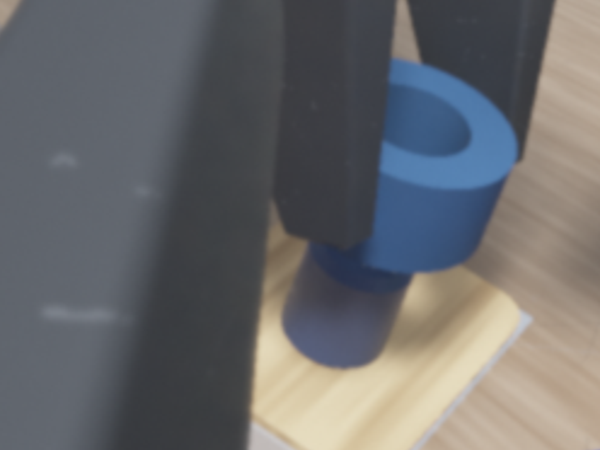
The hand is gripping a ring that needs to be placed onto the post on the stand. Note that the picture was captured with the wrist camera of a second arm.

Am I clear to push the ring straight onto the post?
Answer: Yes. It's lined up and straight, so slide it straight on.
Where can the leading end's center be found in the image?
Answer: [382, 203]
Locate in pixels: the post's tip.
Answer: [365, 247]
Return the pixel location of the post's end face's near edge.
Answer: [355, 273]
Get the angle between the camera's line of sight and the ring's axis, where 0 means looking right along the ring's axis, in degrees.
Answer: 55°
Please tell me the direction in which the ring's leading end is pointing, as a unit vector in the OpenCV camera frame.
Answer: [-0.33, 0.86, 0.39]
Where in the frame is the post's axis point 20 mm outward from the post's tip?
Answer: [400, 160]
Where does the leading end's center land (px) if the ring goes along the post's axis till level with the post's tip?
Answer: [365, 246]
